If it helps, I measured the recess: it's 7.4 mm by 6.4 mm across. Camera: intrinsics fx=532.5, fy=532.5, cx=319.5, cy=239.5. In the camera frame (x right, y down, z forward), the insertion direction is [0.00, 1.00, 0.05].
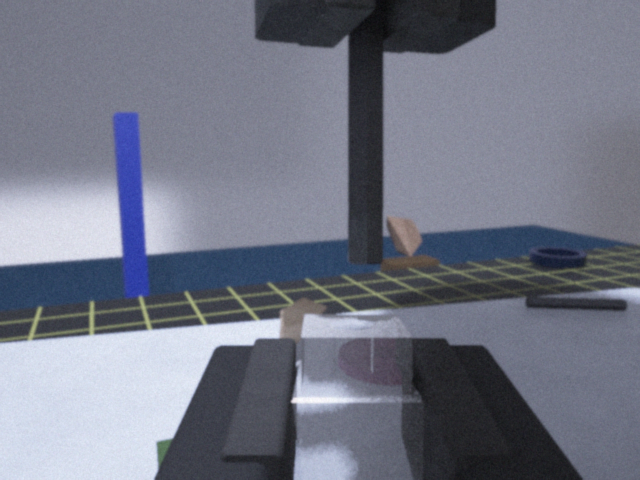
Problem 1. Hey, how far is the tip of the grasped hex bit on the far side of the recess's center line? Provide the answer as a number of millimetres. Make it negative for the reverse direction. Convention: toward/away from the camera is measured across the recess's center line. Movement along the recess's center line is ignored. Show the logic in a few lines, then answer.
Leading end at (365, 263), recess at (353, 324)
Gap along the axis ≈ 10.1 mm
Pushed straight in, it lands at (364, 322)
Its miss has a component of 2.5 px further from the camera
Scale that way ≈ 1.24 px/mm
Offset = 2.5 / 1.24 = 2.0 mm
Answer: +2.0
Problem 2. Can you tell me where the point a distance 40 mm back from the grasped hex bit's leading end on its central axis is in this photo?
(365, 25)
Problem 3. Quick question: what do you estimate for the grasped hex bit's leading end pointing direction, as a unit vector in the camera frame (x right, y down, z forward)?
[0.00, 1.00, 0.02]
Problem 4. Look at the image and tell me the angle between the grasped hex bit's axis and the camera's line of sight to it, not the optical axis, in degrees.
86 deg
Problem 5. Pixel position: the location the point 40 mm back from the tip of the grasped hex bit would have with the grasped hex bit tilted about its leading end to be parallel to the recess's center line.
(366, 22)
